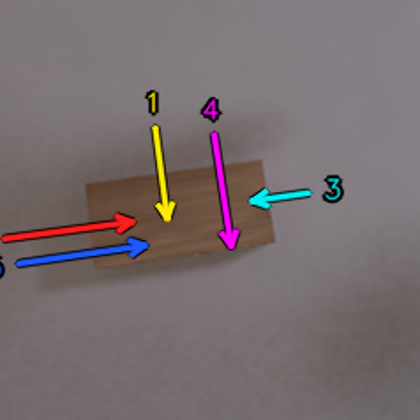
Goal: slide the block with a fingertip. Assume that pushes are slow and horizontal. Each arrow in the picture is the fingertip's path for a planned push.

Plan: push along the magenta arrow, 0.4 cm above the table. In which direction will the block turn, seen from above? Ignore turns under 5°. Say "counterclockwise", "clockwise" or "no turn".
clockwise
